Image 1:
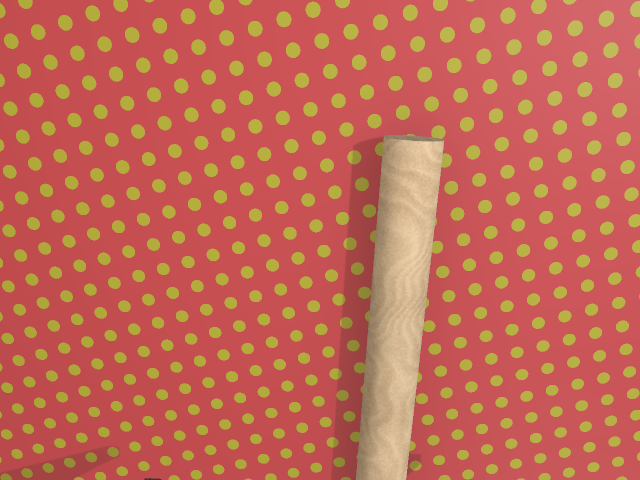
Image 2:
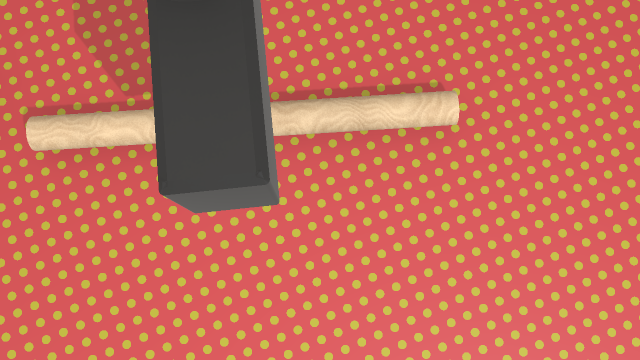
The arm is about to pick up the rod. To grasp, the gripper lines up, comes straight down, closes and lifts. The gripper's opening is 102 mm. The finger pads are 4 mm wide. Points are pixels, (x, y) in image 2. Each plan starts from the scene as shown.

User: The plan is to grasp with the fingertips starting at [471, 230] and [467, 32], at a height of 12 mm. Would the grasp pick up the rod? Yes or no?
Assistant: No

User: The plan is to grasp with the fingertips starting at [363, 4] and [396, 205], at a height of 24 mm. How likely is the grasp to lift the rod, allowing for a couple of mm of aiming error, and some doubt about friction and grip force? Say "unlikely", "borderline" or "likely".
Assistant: unlikely

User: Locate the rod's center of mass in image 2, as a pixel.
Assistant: [245, 120]
